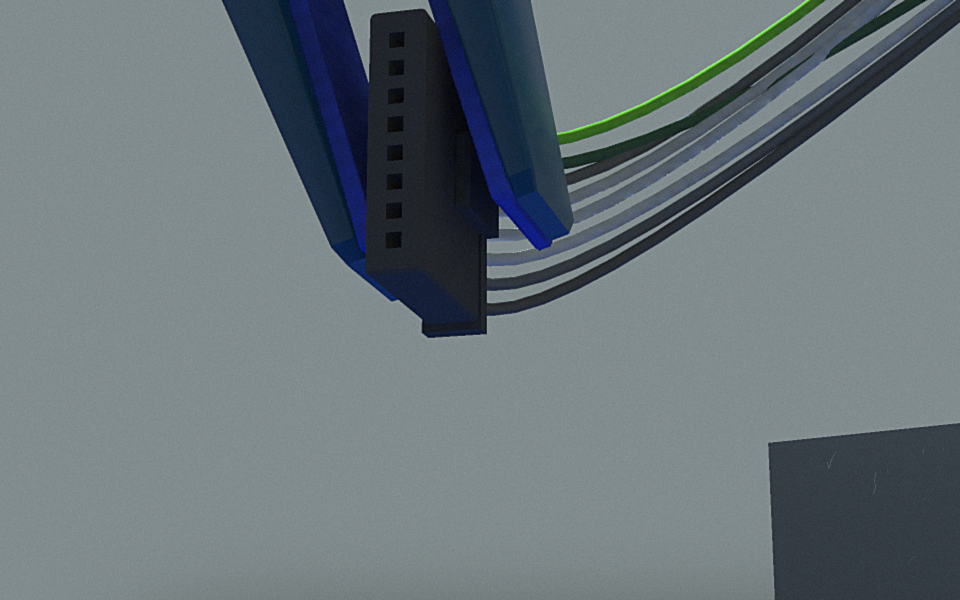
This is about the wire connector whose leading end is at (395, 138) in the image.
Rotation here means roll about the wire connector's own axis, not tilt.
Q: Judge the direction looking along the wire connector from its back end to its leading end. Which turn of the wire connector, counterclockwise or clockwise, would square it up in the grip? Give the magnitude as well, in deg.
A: Clockwise, 17°
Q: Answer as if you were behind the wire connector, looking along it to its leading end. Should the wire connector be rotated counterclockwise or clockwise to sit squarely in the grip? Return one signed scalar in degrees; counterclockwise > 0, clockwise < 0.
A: -17
